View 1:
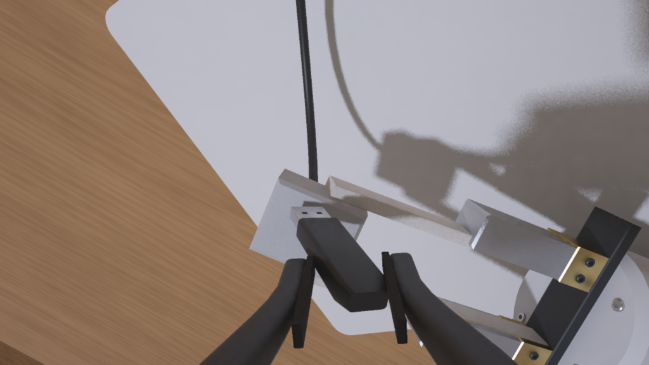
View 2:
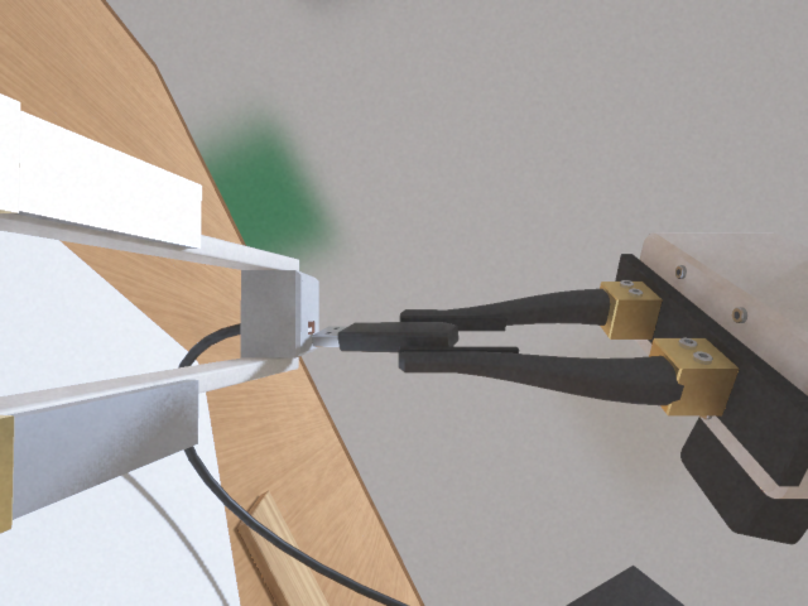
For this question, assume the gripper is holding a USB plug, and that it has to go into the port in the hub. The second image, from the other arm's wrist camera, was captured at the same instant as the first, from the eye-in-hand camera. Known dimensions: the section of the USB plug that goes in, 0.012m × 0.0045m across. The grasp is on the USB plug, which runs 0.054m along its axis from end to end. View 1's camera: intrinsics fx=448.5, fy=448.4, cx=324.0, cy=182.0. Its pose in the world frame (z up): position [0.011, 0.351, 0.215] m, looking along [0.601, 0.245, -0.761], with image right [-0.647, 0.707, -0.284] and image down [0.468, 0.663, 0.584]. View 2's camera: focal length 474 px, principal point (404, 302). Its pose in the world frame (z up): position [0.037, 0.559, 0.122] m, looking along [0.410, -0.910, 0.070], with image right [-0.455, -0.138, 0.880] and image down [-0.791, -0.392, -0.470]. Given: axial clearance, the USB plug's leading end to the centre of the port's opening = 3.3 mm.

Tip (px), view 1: (306, 211)
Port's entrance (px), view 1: (307, 219)
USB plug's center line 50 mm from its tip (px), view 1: (363, 293)
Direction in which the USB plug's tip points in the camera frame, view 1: [-0.33, -0.37, 0.87]
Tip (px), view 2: (320, 336)
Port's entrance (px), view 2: (311, 327)
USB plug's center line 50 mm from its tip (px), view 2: (443, 337)
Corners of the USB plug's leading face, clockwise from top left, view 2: (310, 335), (328, 326), (330, 337), (312, 347)
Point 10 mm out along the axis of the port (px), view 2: (337, 327)
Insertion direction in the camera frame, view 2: [-1.00, 0.00, 0.01]
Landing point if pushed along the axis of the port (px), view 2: (312, 336)
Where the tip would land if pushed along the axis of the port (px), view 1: (307, 209)
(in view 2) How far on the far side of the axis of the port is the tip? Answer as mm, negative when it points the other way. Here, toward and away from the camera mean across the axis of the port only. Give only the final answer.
1.8
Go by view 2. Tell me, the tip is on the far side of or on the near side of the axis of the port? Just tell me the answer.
Far side
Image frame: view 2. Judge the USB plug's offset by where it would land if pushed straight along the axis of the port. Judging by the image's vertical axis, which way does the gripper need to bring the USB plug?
Up
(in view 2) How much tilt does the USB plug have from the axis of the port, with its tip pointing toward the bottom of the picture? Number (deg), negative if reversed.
0
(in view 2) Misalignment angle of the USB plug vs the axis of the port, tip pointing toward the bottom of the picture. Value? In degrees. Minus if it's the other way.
0
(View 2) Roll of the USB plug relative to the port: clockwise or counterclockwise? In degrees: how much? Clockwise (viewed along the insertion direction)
Counterclockwise, 16°
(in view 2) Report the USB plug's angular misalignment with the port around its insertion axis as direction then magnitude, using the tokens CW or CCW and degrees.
CCW 16
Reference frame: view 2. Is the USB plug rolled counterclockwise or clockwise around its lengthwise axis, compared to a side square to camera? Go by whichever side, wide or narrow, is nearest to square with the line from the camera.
Counterclockwise
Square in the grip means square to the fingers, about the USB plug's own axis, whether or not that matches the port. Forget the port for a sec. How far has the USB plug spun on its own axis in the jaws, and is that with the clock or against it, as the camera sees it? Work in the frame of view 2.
14 degrees with the clock
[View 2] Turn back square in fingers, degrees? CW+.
-14°
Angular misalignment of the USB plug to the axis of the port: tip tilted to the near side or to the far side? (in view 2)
Far side
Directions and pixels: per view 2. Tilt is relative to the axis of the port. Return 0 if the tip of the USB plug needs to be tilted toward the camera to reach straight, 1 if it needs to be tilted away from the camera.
0
